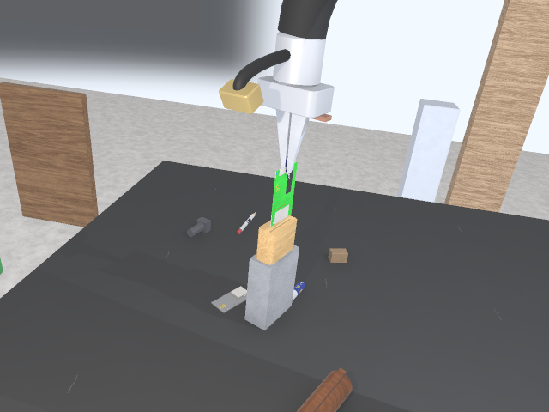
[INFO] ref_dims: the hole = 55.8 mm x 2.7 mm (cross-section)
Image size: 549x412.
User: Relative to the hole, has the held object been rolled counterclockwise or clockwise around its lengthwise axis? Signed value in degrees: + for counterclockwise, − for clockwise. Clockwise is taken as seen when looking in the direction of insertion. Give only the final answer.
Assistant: 0

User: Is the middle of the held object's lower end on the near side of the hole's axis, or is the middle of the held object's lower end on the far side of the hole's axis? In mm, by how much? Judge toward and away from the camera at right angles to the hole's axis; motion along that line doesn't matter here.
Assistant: Can't tell exactly from this view: probably between 11.0 mm to the near side and 2.0 mm to the far side. A closer look or another angle would help.

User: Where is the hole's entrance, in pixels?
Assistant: (280, 224)

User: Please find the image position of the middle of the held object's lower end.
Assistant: (281, 220)

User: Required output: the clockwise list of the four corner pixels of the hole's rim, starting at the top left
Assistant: (268, 231), (290, 217), (291, 218), (270, 232)

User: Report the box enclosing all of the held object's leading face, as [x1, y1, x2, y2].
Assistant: [270, 214, 290, 226]

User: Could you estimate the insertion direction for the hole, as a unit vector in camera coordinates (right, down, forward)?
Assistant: [-0.10, 0.89, 0.44]

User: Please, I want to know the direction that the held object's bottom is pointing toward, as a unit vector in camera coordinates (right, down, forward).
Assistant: [-0.10, 0.89, 0.44]

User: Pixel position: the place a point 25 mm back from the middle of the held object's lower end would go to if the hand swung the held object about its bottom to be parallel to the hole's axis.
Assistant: (282, 205)

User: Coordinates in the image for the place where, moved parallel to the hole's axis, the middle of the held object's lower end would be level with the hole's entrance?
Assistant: (280, 224)

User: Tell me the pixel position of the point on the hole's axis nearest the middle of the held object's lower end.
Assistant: (281, 220)
